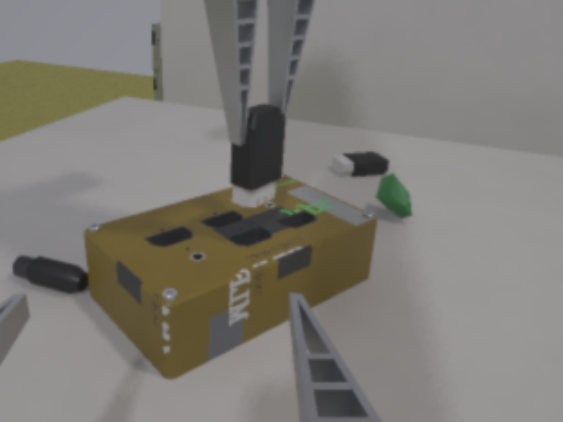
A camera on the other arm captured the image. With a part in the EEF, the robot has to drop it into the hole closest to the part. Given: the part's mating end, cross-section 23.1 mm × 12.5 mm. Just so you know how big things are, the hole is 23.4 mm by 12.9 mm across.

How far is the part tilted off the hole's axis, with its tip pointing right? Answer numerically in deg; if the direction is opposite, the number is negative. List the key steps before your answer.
Tip at (255, 199)
30 mm back along its center line: (258, 145)
If it were straight, that would be at (258, 145)
The difference has a component of 0.0 px left
At about 1.99 px/mm, that's 0.0 / 1.99 = 0.0 mm
Its top leans asin(0.0 / 30) = 0° that way
So: 0
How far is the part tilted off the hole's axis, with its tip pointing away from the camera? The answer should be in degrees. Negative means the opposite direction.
0
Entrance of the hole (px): (251, 236)
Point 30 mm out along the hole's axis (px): (254, 185)
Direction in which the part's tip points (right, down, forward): [-0.04, 0.91, 0.41]
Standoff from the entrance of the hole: 21.9 mm
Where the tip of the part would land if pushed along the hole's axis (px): (253, 236)
